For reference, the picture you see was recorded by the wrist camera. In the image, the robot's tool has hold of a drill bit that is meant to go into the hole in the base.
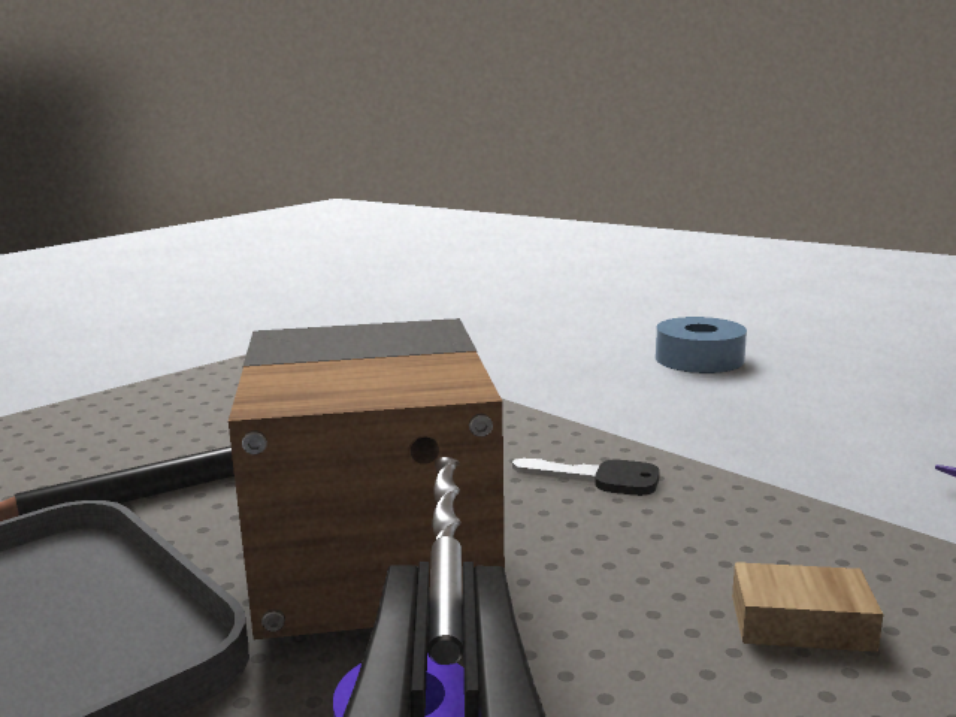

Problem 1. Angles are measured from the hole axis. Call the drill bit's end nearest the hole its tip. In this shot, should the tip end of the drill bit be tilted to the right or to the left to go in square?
It should be tilted to the left.
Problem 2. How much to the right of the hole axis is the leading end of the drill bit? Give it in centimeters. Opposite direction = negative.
0.44
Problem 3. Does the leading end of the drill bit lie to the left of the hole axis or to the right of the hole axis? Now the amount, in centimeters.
right, 0.44 cm
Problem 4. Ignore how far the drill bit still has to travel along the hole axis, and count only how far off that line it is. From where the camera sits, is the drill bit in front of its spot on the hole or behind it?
behind
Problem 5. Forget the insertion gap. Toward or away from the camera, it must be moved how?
Toward the camera
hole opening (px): (425, 451)
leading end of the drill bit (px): (447, 462)
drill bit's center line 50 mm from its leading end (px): (446, 575)
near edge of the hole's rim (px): (421, 438)
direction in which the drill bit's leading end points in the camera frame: [-0.02, -0.32, 0.95]
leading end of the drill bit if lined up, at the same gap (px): (427, 462)
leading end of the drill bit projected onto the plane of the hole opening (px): (444, 451)
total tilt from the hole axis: 7.3°
